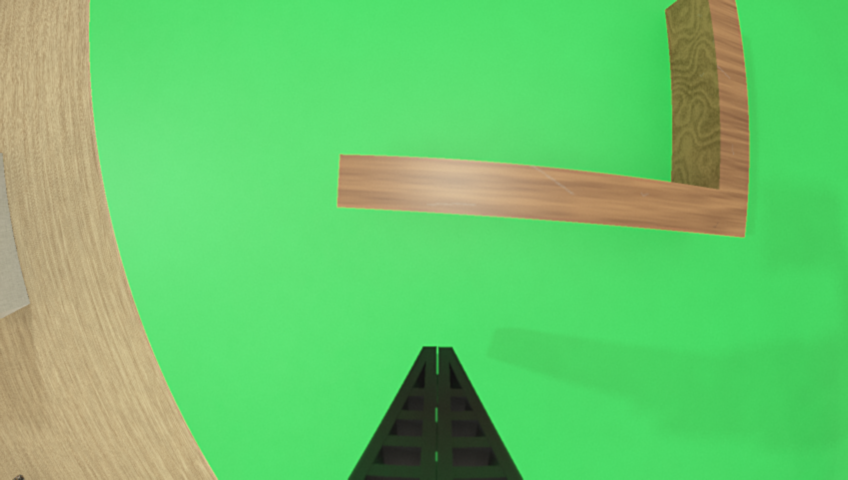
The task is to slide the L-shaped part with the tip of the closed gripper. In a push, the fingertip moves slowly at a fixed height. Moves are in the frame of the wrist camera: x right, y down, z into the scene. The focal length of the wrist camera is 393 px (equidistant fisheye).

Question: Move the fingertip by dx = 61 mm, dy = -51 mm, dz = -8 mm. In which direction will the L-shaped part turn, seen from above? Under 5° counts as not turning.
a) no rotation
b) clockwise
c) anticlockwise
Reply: a
